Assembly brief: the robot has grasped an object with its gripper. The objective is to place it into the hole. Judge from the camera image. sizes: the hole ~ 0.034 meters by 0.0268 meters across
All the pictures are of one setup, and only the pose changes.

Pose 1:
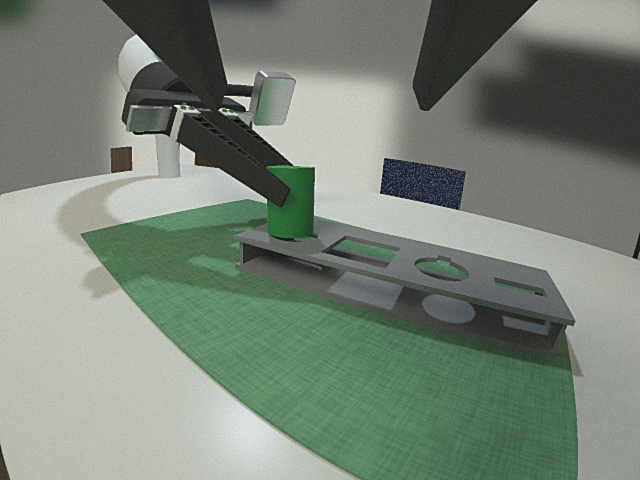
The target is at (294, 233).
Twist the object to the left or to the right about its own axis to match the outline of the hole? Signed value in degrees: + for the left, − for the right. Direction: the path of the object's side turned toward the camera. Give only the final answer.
-3.7
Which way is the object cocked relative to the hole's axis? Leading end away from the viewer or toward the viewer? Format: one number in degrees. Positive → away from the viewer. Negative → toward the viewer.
-2.1
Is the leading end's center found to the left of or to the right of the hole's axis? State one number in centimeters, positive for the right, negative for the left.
-0.3
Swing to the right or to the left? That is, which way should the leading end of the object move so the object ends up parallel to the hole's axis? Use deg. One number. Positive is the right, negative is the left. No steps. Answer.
-2.8
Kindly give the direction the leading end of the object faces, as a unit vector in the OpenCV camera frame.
[-0.02, 0.96, 0.29]

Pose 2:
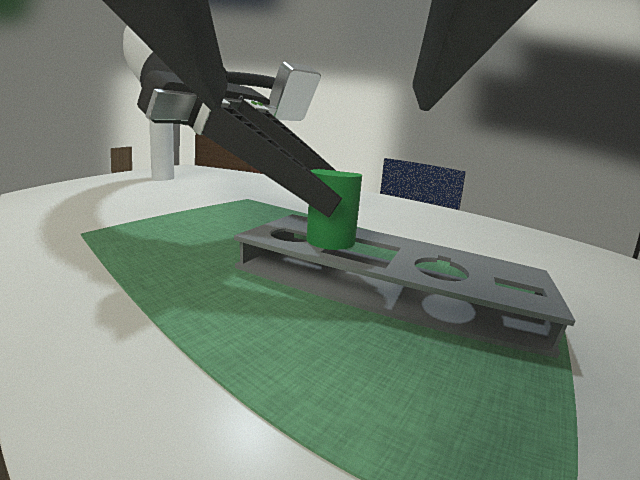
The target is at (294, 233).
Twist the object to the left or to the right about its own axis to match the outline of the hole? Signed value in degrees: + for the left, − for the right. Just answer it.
13.9
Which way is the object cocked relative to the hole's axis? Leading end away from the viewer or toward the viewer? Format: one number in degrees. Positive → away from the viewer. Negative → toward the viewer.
1.1
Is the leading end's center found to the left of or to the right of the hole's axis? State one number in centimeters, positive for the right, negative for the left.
2.6
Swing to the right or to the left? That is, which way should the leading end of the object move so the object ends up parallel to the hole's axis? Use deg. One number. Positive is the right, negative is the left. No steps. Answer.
-0.5
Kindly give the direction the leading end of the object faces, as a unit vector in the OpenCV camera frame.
[-0.07, 0.94, 0.34]

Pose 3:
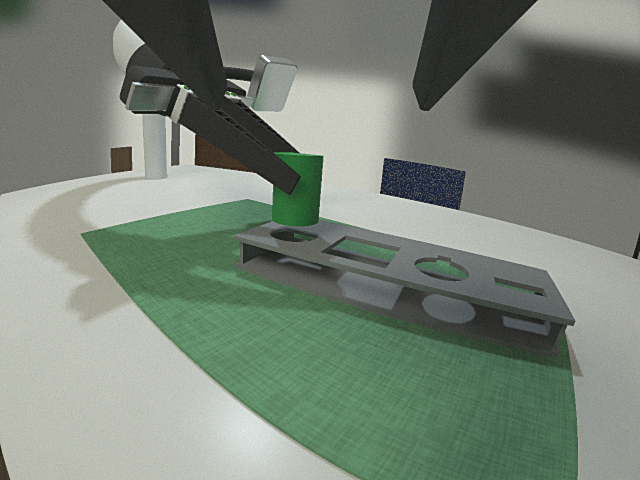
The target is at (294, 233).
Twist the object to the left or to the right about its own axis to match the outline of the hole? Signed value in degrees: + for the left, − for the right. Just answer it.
0.0
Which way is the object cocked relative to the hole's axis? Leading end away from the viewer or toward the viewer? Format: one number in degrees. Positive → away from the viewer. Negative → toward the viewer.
0.0
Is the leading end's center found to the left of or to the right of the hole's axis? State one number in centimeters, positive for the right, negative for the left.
0.0
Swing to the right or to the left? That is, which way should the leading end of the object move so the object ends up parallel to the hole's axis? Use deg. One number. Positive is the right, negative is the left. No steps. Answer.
0.0
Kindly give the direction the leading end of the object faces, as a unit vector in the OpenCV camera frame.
[-0.08, 0.94, 0.32]

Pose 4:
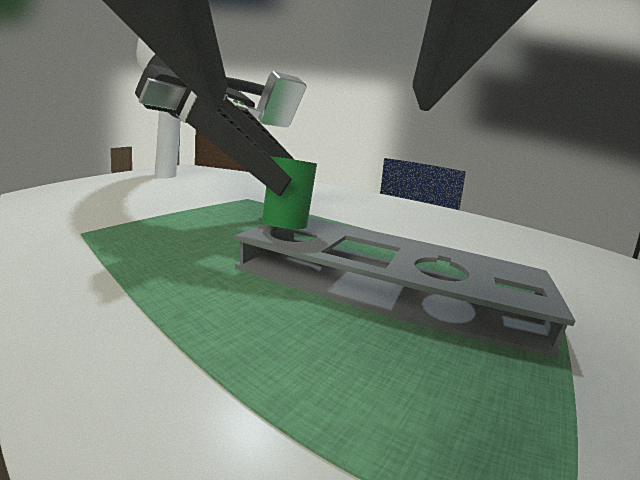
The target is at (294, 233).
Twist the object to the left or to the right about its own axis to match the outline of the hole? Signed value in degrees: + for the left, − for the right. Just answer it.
-2.9
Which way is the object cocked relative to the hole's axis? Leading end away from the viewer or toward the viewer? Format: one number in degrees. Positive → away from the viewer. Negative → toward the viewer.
-5.3
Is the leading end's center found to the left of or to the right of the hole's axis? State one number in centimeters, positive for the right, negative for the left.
-0.8
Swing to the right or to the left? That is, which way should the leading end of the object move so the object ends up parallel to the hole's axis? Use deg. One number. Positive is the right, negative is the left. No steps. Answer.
5.4
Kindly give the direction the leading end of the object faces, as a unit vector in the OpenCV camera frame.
[-0.16, 0.96, 0.23]

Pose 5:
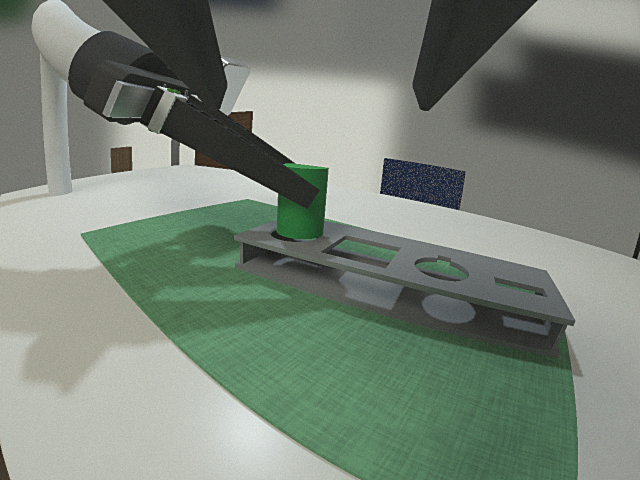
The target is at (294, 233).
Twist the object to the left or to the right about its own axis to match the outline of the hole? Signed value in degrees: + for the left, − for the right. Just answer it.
-3.7
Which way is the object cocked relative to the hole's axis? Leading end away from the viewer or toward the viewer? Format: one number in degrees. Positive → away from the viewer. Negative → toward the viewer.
0.0
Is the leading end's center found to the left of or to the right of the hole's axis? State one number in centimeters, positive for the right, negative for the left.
0.4
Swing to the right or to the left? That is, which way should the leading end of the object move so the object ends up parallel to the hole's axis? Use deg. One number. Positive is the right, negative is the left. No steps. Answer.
0.0
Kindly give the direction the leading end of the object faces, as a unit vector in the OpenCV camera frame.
[-0.08, 0.94, 0.32]

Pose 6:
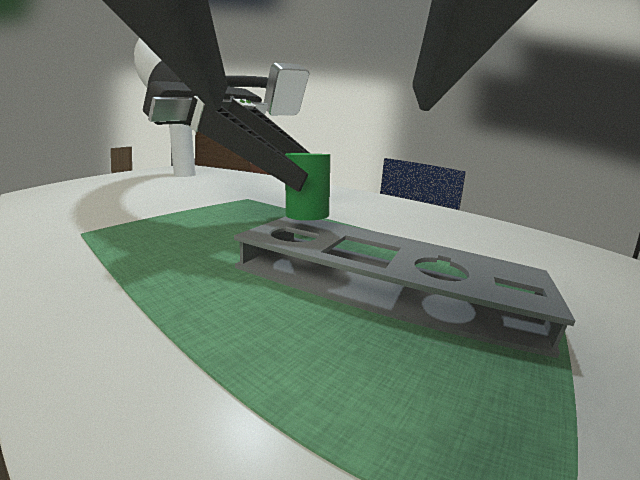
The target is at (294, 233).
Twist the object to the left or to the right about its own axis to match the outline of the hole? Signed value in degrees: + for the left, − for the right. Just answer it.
-5.6
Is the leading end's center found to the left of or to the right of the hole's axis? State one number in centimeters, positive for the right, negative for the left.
0.9
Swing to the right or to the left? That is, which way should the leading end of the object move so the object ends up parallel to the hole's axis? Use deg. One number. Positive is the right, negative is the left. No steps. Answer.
-3.6
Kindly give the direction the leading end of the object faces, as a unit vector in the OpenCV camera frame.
[-0.01, 0.94, 0.33]
